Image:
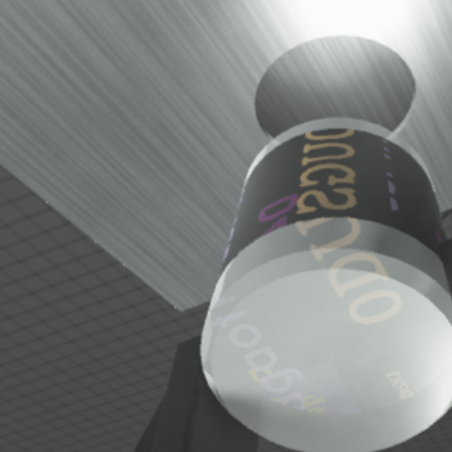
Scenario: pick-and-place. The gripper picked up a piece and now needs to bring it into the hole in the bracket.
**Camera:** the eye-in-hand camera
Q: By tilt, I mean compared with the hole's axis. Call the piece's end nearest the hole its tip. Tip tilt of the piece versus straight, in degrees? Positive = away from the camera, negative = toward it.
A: +17°
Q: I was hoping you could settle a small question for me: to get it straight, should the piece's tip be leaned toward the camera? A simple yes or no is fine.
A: Yes
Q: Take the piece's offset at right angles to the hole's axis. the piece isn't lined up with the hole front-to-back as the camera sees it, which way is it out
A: forward, toward the camera
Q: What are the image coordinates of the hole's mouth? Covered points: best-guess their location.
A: (336, 103)
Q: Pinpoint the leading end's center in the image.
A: (338, 199)
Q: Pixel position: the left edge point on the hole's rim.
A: (256, 117)
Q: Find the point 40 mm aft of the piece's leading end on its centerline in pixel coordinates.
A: (336, 329)
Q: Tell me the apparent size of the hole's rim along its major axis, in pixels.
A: 162 px
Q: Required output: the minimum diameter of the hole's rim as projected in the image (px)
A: 125 px
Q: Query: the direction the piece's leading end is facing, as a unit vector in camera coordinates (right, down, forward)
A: [0.01, -0.42, 0.91]
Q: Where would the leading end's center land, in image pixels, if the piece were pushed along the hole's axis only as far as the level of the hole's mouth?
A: (323, 102)
